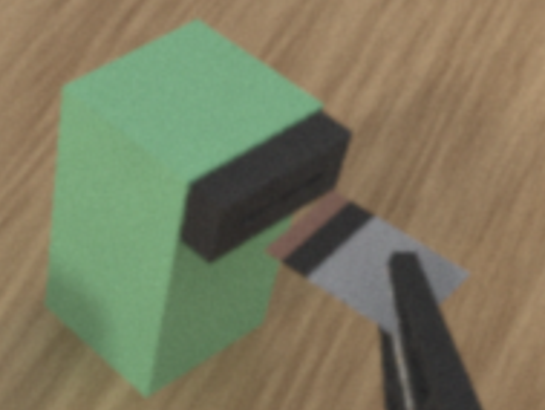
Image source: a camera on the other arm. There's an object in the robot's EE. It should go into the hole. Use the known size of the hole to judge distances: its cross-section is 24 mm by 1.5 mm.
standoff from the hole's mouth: 9.6 mm

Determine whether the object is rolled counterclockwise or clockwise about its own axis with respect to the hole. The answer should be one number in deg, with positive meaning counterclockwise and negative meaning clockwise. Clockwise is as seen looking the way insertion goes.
0
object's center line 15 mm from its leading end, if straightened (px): (357, 263)

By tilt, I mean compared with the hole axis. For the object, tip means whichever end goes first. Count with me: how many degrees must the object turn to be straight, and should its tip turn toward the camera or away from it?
7 degrees, away from the camera.
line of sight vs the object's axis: 74°
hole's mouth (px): (283, 198)
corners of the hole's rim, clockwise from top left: (242, 220), (323, 172), (322, 177), (241, 226)
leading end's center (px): (299, 220)
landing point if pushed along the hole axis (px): (263, 193)

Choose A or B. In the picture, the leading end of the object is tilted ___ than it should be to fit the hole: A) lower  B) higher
A

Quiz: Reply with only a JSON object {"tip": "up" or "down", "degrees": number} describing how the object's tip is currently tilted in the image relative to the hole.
{"tip": "down", "degrees": 4}

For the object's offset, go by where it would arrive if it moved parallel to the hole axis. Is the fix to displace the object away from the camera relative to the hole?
Yes

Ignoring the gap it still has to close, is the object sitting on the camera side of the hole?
Yes

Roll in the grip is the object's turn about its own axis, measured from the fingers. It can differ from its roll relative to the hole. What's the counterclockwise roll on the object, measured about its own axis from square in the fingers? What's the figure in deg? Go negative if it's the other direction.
-3
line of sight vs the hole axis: 65°
